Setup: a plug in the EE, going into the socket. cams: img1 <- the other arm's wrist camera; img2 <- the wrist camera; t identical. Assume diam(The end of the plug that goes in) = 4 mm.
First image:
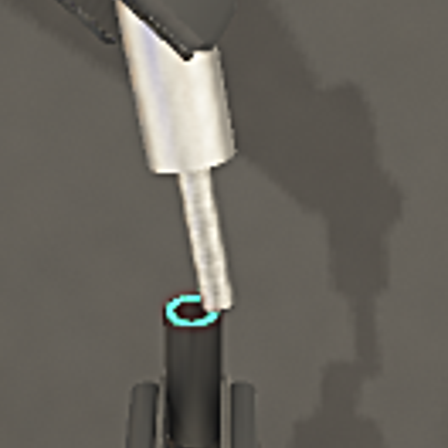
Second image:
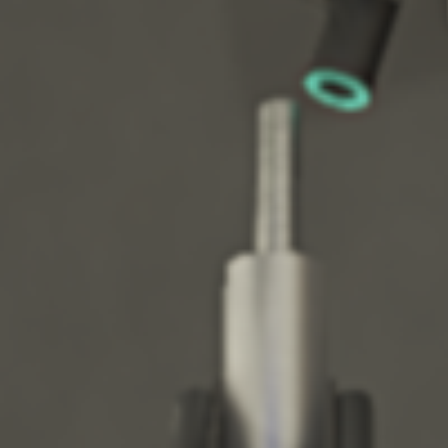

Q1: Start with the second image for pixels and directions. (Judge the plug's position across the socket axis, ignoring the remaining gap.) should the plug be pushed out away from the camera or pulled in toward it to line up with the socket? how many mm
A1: pulled in toward the camera, 1 mm
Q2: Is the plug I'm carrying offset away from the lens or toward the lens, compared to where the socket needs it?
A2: It's offset away from the lens.
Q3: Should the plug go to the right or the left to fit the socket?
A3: It should go to the right.
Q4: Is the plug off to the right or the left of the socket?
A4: It's off to the left.
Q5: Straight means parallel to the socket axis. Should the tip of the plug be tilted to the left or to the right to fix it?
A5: The tip should be tilted to the right.
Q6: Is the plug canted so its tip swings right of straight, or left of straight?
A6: Left
